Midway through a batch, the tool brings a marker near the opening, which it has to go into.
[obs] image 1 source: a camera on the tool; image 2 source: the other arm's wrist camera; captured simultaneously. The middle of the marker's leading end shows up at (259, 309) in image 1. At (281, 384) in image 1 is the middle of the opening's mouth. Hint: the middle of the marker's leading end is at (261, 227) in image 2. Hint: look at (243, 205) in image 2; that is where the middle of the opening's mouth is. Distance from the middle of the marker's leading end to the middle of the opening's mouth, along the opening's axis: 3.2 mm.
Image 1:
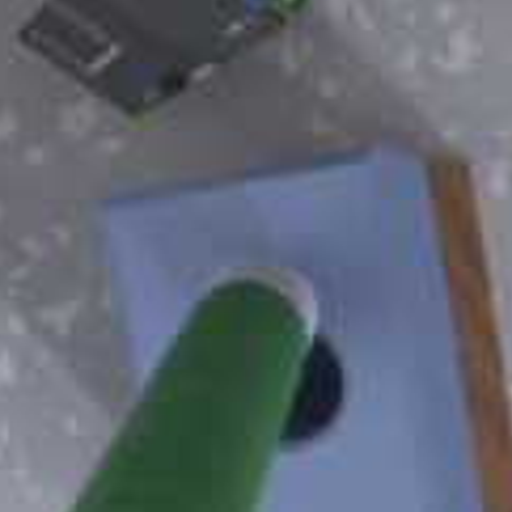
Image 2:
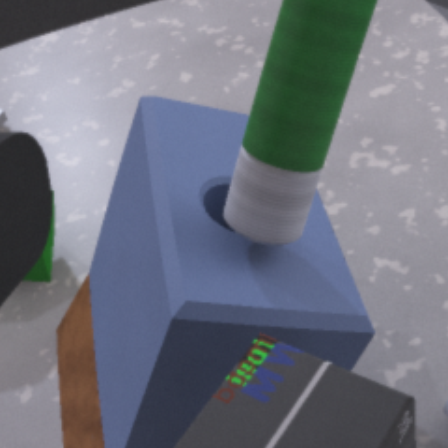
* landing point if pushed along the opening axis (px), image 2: (255, 241)
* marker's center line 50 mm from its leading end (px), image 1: (196, 446)
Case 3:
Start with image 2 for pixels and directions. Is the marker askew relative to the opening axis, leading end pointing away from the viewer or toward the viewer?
toward
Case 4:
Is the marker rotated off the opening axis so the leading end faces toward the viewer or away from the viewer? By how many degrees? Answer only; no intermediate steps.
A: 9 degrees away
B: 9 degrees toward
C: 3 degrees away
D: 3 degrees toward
B
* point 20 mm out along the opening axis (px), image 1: (246, 401)
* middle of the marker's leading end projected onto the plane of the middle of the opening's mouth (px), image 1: (265, 308)
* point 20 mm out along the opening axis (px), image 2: (284, 111)
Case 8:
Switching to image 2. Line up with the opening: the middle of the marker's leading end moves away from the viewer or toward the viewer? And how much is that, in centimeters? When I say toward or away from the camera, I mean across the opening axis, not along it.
away, 0.8 cm
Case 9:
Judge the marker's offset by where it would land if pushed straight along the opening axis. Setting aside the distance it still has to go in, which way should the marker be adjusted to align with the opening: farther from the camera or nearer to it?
Farther
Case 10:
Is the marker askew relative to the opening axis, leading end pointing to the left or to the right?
right
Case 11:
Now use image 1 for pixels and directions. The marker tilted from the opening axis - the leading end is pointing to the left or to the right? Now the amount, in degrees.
left, 5 degrees
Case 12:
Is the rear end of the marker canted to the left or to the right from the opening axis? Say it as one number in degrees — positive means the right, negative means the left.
5
